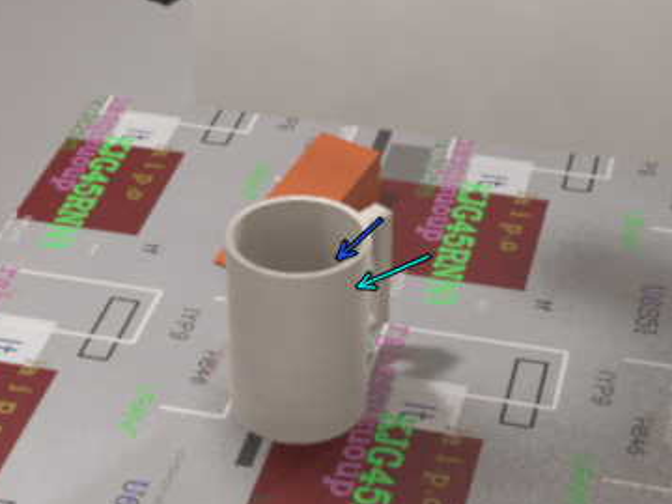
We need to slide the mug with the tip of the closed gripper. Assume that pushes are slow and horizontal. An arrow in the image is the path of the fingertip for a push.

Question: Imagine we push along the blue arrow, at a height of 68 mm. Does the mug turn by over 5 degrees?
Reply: No
